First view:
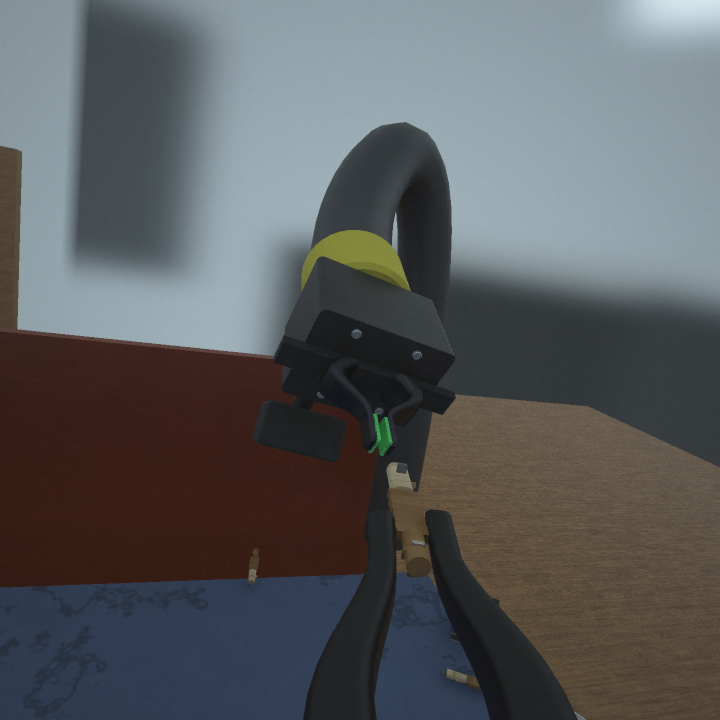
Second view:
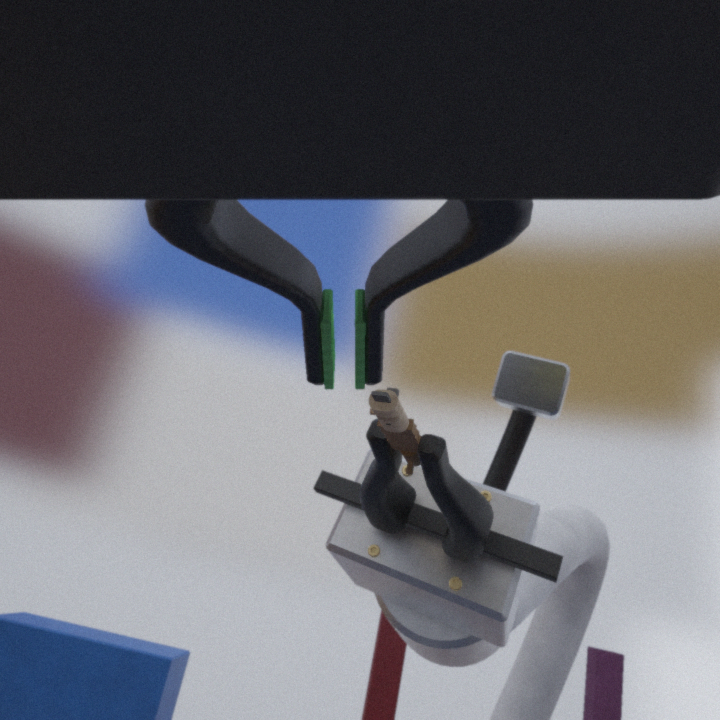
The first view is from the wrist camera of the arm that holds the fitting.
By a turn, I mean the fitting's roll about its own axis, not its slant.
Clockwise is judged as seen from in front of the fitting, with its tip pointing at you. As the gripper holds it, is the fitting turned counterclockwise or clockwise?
counterclockwise
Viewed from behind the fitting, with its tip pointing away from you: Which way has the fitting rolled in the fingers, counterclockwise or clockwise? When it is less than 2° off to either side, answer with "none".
clockwise
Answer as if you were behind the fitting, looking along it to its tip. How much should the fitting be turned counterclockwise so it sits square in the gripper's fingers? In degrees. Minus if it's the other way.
+10
